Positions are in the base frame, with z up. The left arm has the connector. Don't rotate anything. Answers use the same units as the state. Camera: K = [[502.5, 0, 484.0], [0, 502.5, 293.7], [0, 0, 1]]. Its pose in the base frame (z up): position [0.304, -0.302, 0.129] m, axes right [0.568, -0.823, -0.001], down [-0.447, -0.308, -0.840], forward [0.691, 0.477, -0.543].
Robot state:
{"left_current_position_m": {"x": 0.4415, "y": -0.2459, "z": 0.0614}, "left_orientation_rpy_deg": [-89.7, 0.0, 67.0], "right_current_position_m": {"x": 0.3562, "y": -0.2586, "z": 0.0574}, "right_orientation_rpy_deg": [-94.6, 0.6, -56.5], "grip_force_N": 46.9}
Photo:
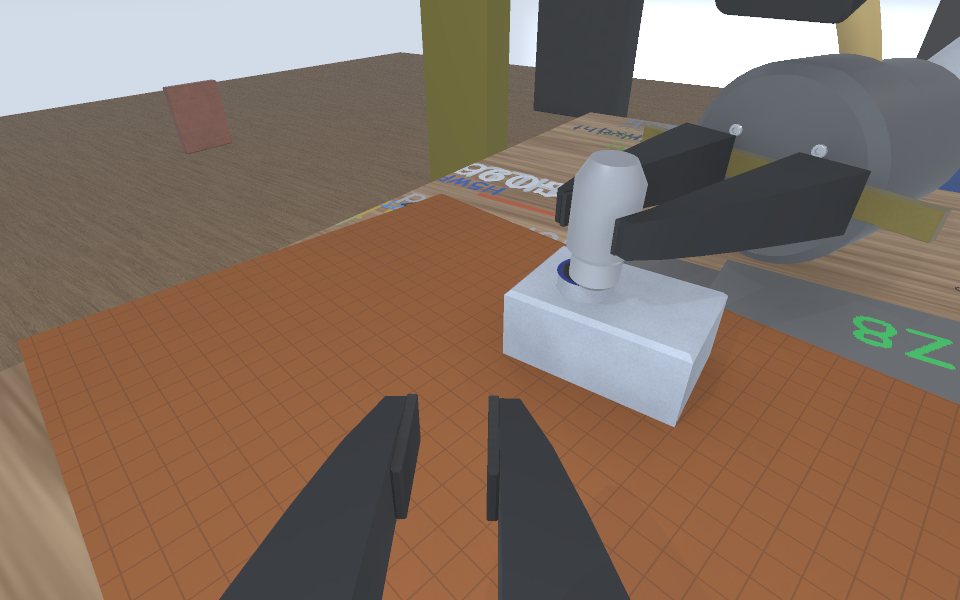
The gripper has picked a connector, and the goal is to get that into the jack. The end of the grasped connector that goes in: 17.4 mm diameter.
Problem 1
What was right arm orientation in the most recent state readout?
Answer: [-94.6, 0.6, -56.5]

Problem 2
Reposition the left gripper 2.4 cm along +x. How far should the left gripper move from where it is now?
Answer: {"x": 0.0240, "y": 0.0000, "z": 0.0000}
